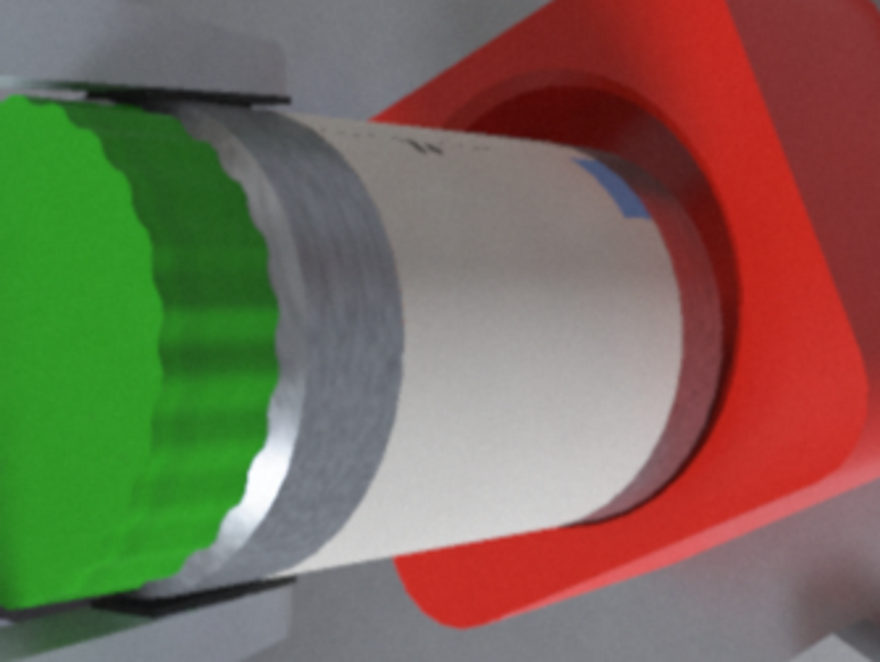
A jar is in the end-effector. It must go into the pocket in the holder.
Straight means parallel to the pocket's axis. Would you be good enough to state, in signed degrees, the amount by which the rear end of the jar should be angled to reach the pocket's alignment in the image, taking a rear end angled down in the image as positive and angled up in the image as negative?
+3°
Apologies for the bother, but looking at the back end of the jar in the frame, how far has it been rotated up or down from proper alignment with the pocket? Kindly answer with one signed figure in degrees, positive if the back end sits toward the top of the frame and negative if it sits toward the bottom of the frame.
+3°
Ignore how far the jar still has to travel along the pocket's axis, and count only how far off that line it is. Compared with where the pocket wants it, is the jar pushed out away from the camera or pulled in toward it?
Pulled in
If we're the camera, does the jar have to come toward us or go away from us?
away from us
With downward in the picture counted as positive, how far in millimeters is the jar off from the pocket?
+5 mm
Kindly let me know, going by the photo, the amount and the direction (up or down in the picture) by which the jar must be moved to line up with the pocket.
Up, 5 mm
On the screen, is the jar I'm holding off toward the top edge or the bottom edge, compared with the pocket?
bottom
